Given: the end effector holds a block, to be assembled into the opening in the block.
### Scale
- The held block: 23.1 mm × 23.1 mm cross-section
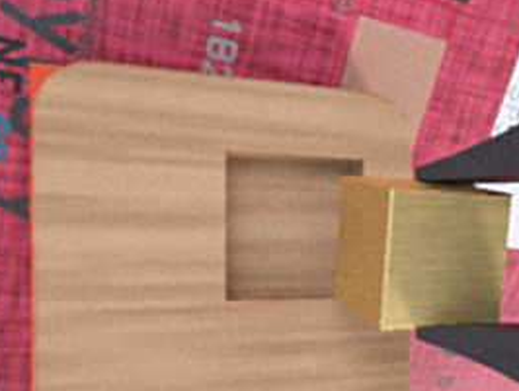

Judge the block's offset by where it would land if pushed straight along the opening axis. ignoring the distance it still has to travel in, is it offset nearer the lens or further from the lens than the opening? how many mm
further from the lens, 13.5 mm

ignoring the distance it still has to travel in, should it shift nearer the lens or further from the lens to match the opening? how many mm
nearer the lens, 13.5 mm

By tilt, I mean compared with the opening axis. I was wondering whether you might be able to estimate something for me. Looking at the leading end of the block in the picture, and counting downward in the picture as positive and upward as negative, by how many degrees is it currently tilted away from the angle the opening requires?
-10.3°

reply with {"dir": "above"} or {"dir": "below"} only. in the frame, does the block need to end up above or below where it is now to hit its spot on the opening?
{"dir": "above"}

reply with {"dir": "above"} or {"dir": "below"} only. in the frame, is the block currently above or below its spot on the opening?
{"dir": "below"}

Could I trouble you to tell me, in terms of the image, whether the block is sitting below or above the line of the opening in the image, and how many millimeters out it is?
Below, 3.5 mm
